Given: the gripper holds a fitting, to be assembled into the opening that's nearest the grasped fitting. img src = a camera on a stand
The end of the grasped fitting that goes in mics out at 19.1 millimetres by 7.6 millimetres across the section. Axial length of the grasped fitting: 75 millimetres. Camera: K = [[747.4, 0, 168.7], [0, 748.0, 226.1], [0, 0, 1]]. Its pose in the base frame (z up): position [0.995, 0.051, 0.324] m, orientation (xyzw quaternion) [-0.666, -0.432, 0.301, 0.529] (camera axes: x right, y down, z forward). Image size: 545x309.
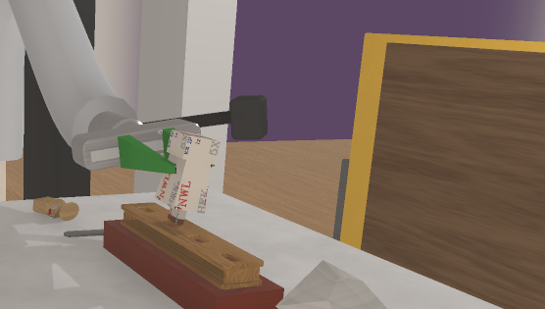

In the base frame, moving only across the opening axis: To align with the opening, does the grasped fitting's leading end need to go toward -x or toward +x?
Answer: -x
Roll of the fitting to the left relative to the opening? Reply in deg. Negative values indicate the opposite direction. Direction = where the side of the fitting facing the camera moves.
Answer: +2
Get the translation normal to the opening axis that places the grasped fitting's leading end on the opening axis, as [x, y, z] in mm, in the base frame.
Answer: [-6.5, -0.6, 0.0]
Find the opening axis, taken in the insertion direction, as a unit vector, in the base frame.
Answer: [0.00, 0.00, -1.00]
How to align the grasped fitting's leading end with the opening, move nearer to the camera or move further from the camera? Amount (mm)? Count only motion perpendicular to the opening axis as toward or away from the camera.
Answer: Can't tell exactly from this view: somewhere between 2.0 mm nearer and 13.0 mm further. I'd look again from closer, or from another side.
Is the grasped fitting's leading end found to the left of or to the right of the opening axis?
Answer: Right
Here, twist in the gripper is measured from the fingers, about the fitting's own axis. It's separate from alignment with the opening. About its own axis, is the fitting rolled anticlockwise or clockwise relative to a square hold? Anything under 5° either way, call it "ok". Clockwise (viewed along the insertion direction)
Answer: ok
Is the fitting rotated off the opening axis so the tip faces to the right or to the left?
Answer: Left
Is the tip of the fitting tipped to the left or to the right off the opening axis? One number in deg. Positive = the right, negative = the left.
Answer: -10
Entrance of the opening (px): [171, 223]
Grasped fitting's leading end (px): [175, 221]
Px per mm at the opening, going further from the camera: 0.3
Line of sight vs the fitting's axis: 79°
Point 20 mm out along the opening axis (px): [172, 200]
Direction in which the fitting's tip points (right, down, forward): [-0.23, 0.95, 0.19]
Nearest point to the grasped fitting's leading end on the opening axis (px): [171, 219]
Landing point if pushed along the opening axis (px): [175, 224]
